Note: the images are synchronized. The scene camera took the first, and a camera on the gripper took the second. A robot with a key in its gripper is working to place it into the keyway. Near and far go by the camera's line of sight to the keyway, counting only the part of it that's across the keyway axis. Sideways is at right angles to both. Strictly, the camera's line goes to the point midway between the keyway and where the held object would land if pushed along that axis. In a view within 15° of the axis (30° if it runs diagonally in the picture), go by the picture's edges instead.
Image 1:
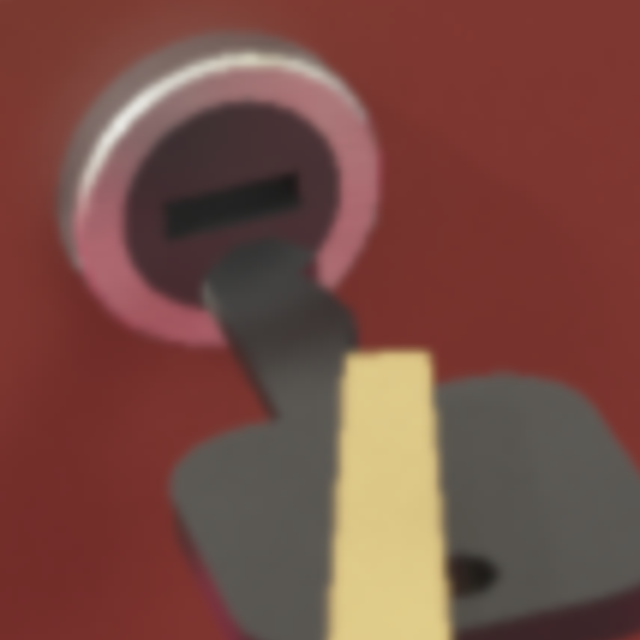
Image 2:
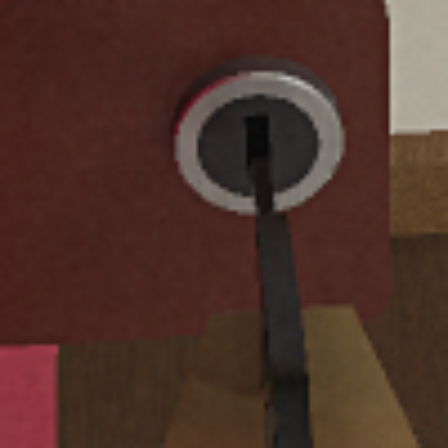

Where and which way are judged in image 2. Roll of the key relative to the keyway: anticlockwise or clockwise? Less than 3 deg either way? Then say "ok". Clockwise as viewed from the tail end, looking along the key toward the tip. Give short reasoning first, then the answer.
Across its tip, its midline runs from (251, 175) to (268, 173)
Matched to the keyway, that would run from (251, 175) to (268, 173)
So it's rolled about 0°
Final answer: ok
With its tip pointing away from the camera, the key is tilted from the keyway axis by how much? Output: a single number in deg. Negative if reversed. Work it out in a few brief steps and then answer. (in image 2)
Tip at (260, 174)
30 mm back along its center line: (282, 362)
If it were straight, that would be at (276, 383)
The difference has a component of 20.0 px nearer to the camera
At about 8.71 px/mm, that's 20.0 / 8.71 = 2.3 mm
Its tail end leans asin(2.3 / 30) = 4° that way, so its tip points further from the camera
Final answer: 4
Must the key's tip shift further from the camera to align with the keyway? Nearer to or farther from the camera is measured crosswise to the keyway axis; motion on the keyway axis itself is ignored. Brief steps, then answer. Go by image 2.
Image 2: tip at (260, 174), keyway at (258, 146)
Image 1: tip at (254, 254), keyway at (232, 206)
Let g be the gap along the axis, d the offset away from image 2's camera, and s the offset to the right in image 2
s ≈ 0.0 mm
In image 2 it looks 2.9 mm out along the axis: 0.59 g + 0.81 d = 2.9
In image 1 it looks -0.7 mm across the axis (right is positive): 0.89 d + 0.45 s = -0.7
Solving: g = 6.0 mm, d = -0.8 mm
Final answer: Yes
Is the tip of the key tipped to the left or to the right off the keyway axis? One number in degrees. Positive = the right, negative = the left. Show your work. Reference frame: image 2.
Tip at (260, 174)
30 mm back along its center line: (282, 362)
If it were straight, that would be at (276, 383)
The difference has a component of 7.9 px to the right
At about 11.32 px/mm, that's 7.9 / 11.32 = 0.7 mm
Its tail end leans asin(0.7 / 30) = 1° that way, so its tip points to the left
Final answer: -1
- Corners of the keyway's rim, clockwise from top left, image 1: (162, 202), (298, 170), (301, 209), (165, 242)
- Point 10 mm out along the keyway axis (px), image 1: (291, 283)
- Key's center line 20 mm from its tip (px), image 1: (353, 420)
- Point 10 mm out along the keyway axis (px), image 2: (262, 204)
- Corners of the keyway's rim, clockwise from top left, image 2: (244, 115), (268, 114), (271, 177), (248, 178)
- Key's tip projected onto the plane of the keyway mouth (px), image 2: (257, 141)
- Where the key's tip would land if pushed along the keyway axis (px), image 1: (220, 209)
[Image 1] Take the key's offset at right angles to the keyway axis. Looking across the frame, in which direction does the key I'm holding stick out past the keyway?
To the left.
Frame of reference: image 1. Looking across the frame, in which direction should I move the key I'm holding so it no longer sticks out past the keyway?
To the right.
